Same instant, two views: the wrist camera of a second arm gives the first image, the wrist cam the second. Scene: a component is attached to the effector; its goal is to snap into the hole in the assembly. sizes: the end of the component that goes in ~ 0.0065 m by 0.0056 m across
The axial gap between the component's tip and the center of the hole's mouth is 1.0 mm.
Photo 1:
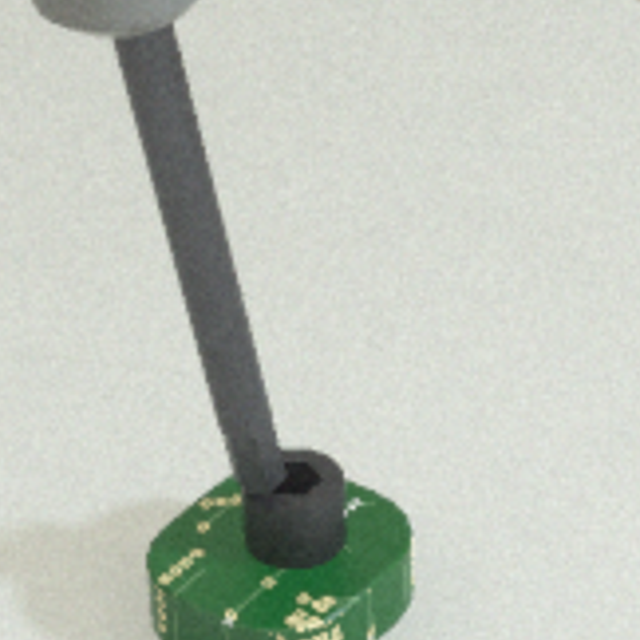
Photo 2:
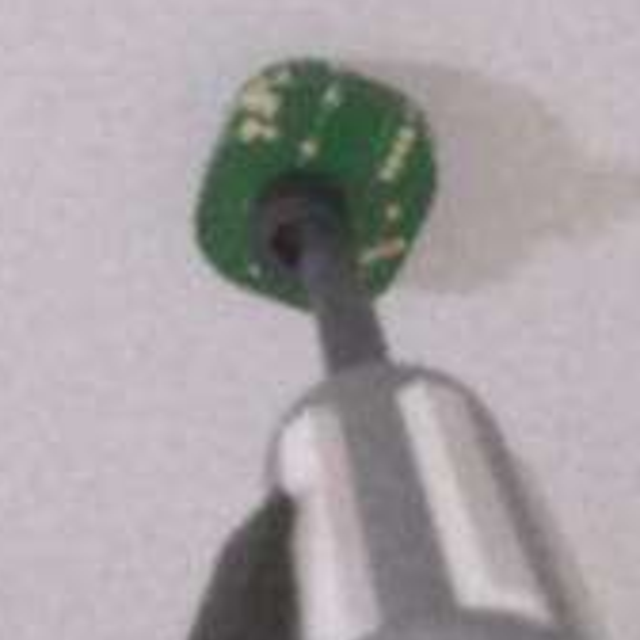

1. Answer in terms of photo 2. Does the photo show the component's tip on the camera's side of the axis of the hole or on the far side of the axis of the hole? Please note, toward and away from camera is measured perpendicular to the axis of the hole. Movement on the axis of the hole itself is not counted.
camera's side
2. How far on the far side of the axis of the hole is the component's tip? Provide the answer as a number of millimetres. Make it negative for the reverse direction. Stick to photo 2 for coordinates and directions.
-2.3
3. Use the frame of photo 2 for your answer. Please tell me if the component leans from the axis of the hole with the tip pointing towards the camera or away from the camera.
away
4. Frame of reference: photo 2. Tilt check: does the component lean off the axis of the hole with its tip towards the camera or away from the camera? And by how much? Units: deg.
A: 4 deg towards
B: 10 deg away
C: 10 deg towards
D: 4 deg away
B
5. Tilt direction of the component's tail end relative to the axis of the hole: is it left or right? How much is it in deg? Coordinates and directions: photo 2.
5 deg right
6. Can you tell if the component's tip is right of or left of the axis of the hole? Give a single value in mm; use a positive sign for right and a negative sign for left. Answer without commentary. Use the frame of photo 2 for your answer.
+3.1
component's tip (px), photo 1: (260, 478)
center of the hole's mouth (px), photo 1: (292, 478)
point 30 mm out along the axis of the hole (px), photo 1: (281, 264)
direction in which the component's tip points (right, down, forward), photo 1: [0.21, 0.78, 0.59]
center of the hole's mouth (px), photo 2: (297, 243)
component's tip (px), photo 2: (324, 232)
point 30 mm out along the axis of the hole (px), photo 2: (285, 367)
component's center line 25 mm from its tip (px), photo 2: (340, 297)
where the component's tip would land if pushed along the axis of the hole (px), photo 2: (325, 229)
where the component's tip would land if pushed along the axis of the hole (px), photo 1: (261, 485)
